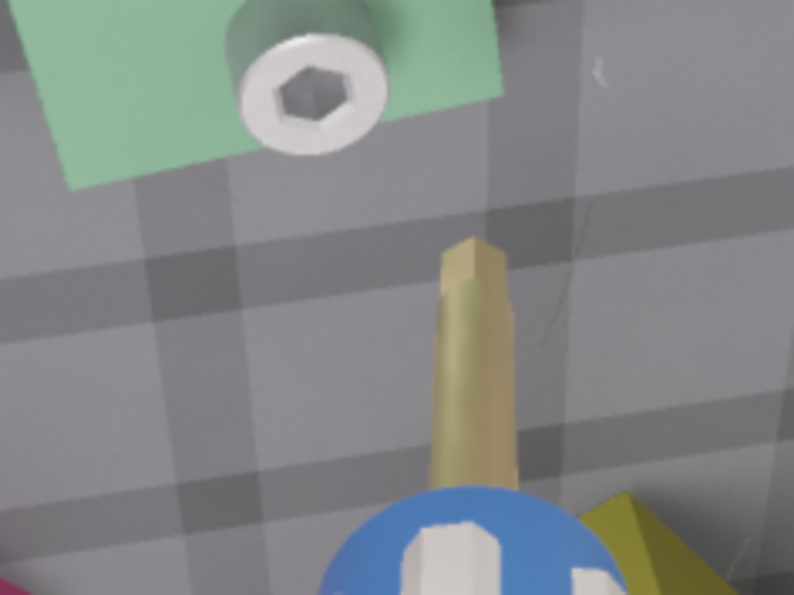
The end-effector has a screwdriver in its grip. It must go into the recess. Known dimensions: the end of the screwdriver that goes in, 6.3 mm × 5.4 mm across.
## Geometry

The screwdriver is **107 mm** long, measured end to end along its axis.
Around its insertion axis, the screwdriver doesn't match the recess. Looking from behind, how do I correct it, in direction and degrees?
Counter-clockwise by 8.4°

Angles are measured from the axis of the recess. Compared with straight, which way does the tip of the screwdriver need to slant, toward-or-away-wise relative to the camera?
Toward the camera

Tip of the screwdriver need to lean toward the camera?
Yes

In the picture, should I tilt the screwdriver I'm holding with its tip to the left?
Yes

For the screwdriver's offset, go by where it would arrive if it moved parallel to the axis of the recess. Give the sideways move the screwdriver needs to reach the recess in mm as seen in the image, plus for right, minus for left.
-10 mm

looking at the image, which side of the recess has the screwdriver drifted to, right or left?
right

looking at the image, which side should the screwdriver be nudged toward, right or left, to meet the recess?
left

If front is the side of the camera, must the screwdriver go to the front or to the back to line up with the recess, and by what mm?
To the front, 2 mm.

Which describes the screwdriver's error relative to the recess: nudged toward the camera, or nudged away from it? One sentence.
It's nudged away from the camera.
